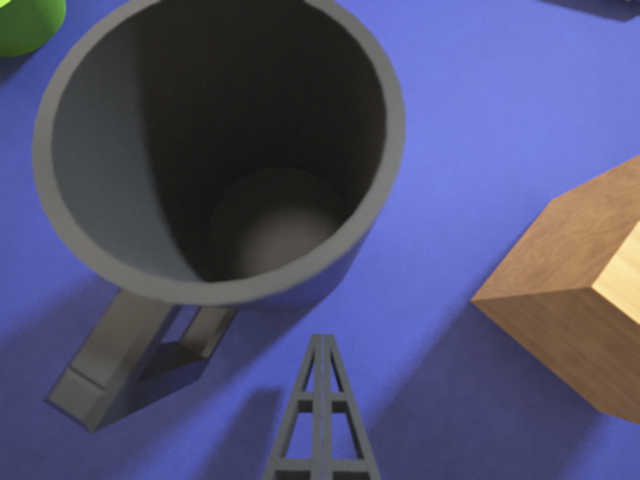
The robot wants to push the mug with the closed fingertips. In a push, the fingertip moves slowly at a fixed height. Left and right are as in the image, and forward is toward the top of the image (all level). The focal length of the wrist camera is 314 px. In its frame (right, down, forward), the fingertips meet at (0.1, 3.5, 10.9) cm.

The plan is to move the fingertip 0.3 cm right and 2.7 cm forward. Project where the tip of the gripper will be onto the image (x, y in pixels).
(330, 262)

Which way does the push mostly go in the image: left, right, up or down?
up

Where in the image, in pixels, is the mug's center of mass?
(256, 221)

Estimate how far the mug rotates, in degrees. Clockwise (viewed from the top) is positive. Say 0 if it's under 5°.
-17
